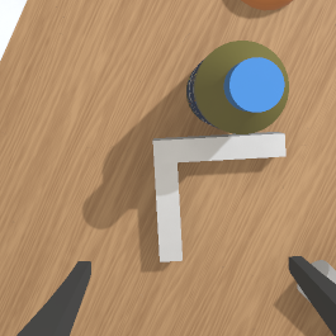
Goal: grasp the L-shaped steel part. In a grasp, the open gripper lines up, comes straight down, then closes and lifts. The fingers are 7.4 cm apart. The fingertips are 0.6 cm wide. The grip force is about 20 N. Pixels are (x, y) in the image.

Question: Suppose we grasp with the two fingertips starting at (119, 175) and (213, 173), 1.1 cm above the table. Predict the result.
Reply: It's held firmly, and lifts cleanly.
